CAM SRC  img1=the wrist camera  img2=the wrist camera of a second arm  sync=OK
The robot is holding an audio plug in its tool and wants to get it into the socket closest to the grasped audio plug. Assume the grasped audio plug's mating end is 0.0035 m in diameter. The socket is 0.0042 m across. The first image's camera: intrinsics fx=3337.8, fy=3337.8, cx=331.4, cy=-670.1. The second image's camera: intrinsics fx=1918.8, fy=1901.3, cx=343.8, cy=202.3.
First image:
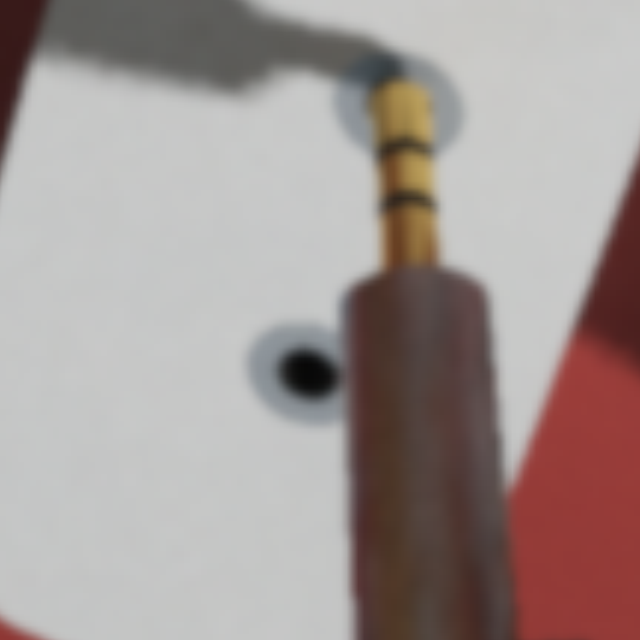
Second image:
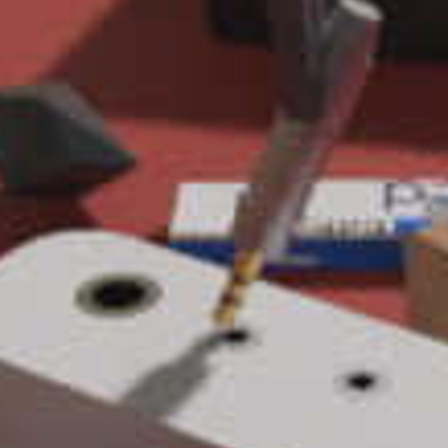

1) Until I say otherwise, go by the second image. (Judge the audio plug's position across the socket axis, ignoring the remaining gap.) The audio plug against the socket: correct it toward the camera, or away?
toward the camera

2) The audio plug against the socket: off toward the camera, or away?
away

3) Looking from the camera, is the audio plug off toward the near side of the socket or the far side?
Far side

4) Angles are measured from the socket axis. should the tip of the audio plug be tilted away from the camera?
yes

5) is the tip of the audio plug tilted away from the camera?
no

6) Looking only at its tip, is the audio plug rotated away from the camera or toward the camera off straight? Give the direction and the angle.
Toward the camera, 3°

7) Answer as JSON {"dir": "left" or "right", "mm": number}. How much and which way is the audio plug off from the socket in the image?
{"dir": "left", "mm": 1.9}

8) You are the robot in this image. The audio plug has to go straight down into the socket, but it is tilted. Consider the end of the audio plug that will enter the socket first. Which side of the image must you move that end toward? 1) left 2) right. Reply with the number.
2

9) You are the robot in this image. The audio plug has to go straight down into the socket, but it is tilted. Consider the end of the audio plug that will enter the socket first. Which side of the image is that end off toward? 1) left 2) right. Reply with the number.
1

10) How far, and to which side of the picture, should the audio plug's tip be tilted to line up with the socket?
24° to the right
